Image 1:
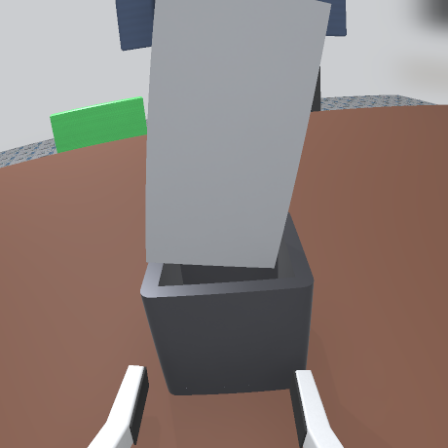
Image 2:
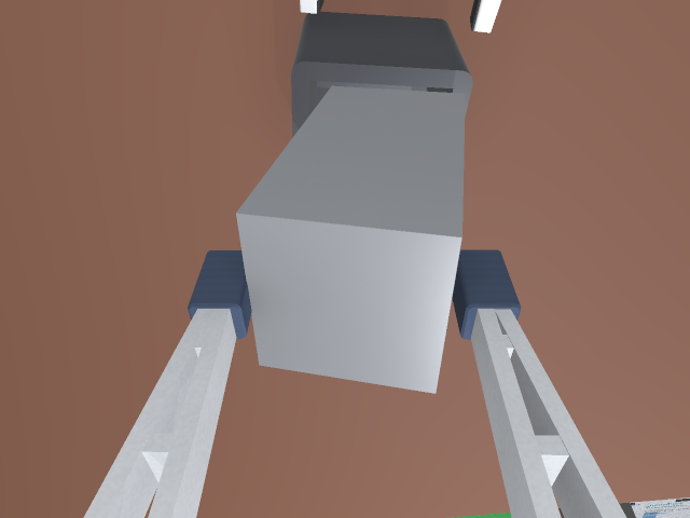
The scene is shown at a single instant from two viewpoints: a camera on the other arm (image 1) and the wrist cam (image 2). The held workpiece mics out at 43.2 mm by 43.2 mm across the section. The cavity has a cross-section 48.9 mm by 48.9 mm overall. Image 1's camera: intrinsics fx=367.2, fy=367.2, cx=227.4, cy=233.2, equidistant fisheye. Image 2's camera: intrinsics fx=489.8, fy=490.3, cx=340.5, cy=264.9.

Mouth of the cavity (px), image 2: [374, 149]
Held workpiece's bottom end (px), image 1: [208, 229]

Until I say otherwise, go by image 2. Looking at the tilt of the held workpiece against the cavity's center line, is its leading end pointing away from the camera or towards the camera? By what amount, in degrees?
Away, 8°

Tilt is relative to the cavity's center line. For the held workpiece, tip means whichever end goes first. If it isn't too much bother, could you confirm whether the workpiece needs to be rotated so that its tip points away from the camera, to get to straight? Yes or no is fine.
No
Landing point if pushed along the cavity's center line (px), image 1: [211, 254]

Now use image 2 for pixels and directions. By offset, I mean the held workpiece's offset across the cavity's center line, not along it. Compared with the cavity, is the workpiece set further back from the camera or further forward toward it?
Further forward

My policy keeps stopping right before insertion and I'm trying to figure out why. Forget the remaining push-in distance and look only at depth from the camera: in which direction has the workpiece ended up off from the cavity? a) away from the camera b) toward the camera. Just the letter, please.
b

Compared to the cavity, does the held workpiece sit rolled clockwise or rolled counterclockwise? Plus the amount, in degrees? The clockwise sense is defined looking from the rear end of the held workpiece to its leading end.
Counterclockwise, 4°

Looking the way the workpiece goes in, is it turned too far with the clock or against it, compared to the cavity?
Against it
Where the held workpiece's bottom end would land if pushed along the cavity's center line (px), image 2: [391, 136]
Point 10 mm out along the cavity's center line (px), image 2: [375, 163]
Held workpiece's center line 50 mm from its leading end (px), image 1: [224, 99]
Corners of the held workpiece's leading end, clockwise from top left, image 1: [156, 198], [256, 204], [274, 268], [146, 262]
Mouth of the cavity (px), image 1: [225, 246]
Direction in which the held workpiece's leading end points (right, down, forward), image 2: [0.21, -0.58, 0.79]
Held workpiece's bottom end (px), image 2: [393, 152]

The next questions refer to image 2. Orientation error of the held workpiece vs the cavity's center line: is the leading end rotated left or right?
Right
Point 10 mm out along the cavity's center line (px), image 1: [223, 224]

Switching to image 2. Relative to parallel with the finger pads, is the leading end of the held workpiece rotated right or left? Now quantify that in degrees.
Right, 11°
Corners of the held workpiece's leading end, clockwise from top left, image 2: [331, 85], [465, 93], [448, 212], [333, 201]

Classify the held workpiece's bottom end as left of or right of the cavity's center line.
Right

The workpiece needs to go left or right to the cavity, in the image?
Left
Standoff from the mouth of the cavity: 11.3 mm

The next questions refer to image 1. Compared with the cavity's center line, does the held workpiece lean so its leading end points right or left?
Left
